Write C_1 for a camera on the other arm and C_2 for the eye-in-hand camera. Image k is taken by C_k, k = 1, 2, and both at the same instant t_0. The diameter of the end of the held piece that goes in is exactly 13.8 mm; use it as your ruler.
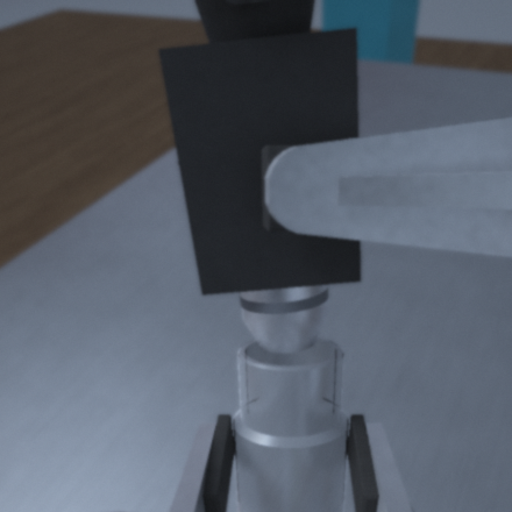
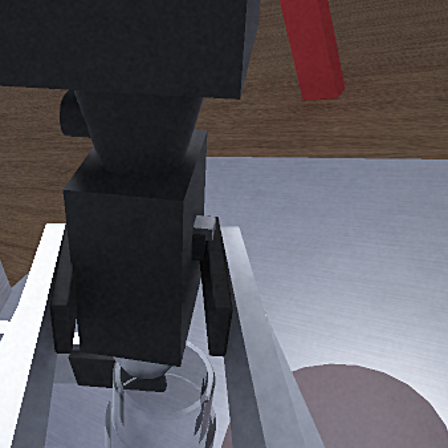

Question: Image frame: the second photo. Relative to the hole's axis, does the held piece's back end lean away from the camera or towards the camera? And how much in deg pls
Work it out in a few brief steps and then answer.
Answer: If it were straight, the held piece would be seen about 39° from end-on
It's seen about 45° from end-on
Its back end leans 45 - 39 = 6° away from the camera, so its tip points towards the camera
=> Away, 6°
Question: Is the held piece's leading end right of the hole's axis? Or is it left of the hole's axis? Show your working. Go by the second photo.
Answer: Tip at [146, 359], hole at [164, 373]
Gap along the axis ≈ 2.4 mm
Pushed straight in, it lands at [146, 368]
Its miss has a component of 18.0 px left
Scale that way ≈ 5.61 px/mm
Offset = 18.0 / 5.61 = 3.2 mm
=> Left
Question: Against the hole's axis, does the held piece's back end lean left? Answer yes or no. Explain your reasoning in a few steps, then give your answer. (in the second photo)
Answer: Tip at [146, 359]
50 mm back along its center line: [140, 82]
If it were straight, that would be at [159, 97]
The difference has a component of 21.4 px left
At about 7.83 px/mm, that's 21.4 / 7.83 = 2.7 mm
Its back end leans asin(2.7 / 50) = 3° that way, so its tip points right
=> Yes
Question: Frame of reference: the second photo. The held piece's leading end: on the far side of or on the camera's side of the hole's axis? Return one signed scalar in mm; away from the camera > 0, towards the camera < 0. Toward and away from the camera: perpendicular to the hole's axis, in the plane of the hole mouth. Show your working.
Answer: The second photo: tip at [146, 359], hole at [164, 373]
The first photo: tip at [288, 342], hole at [290, 349]
Let g be the gap along the axis, d the offset away from the second photo's camera, and s the offset to the right in the second photo
s ≈ -3.2 mm
In the second photo it looks 2.1 mm out along the axis: 0.62 g + 0.79 d + 0.02 s = 2.1
In the first photo it looks 1.2 mm out along the axis: 0.95 g - 0.05 d + 0.31 s = 1.2
Solving: g = 2.4 mm, d = 0.9 mm
=> +0.9
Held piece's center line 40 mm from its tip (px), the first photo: [259, 39]
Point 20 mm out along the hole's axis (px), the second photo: [170, 292]
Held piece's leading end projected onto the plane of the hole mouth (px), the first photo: [288, 356]
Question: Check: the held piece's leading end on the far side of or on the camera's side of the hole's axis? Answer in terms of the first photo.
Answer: Camera's side
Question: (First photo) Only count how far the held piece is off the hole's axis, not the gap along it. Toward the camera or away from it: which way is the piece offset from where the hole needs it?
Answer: Toward
